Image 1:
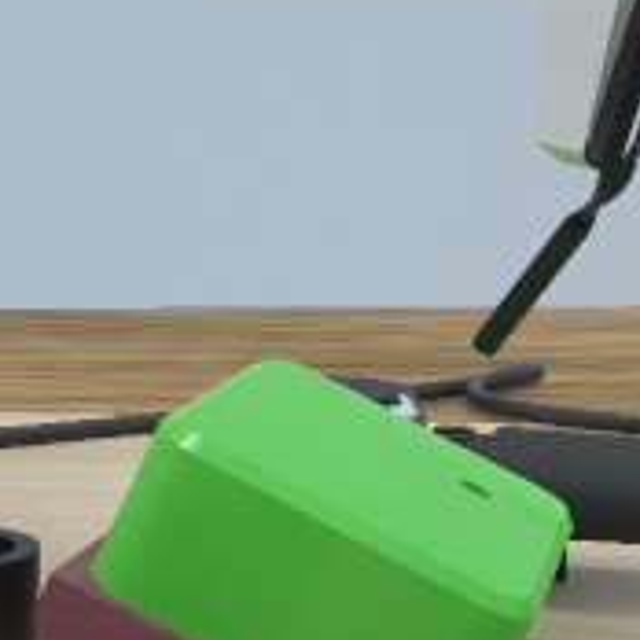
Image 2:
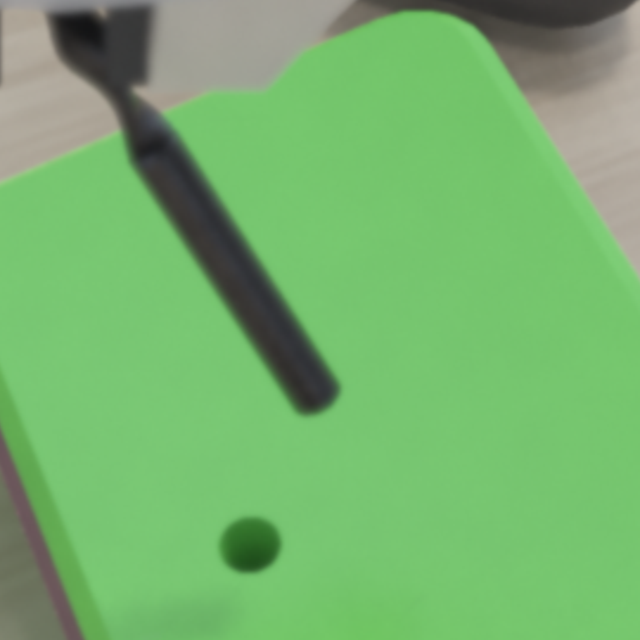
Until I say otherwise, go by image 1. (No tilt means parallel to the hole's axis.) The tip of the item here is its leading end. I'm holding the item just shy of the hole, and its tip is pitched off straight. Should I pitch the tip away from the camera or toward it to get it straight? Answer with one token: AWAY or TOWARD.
TOWARD
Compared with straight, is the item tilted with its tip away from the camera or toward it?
It's tilted with its tip away from the camera.
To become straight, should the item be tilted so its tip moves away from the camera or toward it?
It should be tilted so its tip moves toward the camera.
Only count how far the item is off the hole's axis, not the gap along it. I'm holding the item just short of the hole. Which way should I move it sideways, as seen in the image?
Right.
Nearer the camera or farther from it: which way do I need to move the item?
Nearer the camera.
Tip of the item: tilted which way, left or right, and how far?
9.9° to the left
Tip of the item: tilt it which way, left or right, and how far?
9.9° to the right
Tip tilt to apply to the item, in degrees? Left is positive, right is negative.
-9.9°
